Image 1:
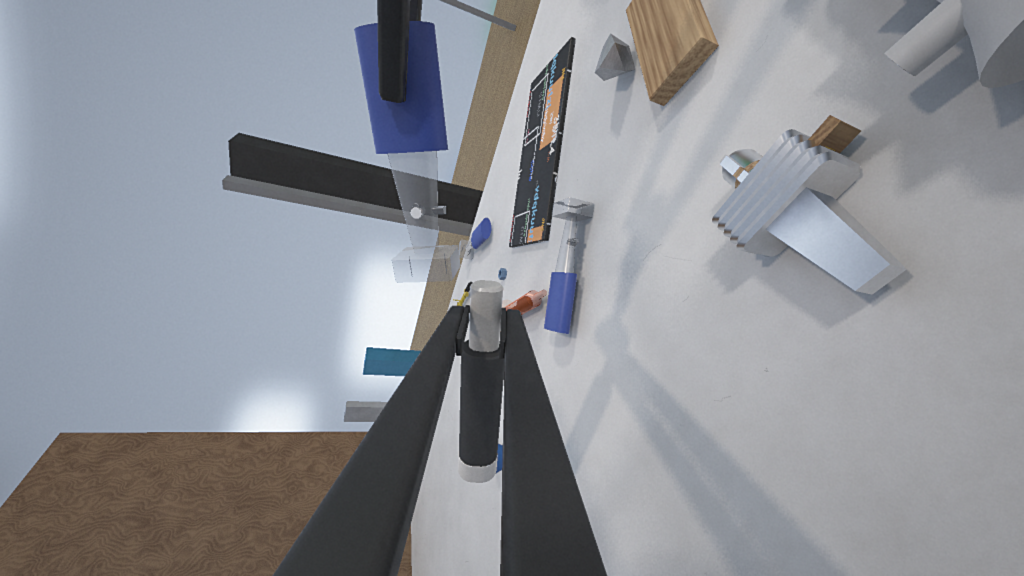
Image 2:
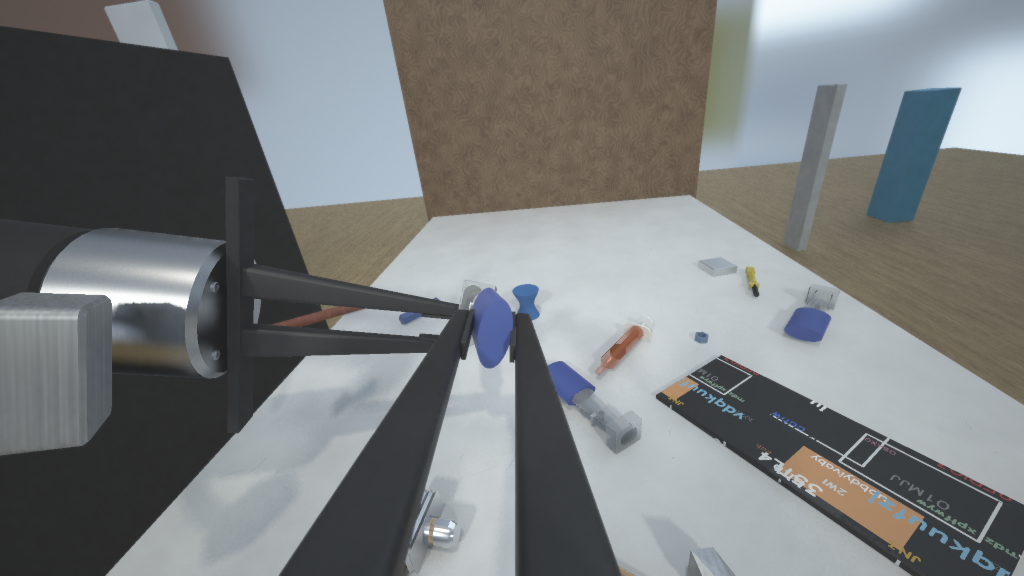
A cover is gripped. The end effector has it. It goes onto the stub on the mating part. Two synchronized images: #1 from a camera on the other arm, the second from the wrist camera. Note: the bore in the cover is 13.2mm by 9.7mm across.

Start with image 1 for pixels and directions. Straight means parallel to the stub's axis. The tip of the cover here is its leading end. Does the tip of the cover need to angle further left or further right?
Further left
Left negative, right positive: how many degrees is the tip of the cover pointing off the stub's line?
7°
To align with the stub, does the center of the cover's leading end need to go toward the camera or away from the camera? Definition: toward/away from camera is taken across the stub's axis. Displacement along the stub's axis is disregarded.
Toward
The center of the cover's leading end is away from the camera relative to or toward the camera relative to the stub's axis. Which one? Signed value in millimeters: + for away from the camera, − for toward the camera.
4
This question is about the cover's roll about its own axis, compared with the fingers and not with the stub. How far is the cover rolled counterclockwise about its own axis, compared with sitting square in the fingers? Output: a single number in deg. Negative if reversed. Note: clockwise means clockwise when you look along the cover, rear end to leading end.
-8
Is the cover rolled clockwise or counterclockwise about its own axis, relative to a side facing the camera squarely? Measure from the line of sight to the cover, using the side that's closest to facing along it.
Clockwise
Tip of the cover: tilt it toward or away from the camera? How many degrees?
Away, 5°
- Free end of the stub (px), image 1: (487, 284)
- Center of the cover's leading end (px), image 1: (429, 274)
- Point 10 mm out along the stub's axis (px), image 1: (488, 259)
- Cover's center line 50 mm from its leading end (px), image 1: (409, 129)
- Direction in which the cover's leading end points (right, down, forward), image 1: [0.05, 0.93, 0.37]
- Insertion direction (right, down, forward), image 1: [-0.08, 0.90, 0.44]
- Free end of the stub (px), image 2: (469, 336)
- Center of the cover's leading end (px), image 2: (476, 300)
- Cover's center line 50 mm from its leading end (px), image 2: (486, 318)
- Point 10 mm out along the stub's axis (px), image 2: (468, 343)
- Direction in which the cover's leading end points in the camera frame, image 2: [-0.17, -0.11, 0.98]
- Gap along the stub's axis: 2 mm
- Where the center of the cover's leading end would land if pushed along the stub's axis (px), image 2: (476, 299)
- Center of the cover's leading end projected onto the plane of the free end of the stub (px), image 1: (429, 279)
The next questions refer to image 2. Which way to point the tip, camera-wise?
Toward the camera.
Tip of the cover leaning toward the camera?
No
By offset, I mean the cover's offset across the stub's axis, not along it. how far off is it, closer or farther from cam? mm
closer, 22 mm
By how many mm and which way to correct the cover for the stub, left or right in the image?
2 mm left
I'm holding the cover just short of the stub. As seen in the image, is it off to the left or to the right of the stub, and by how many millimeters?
To the right, 2 mm
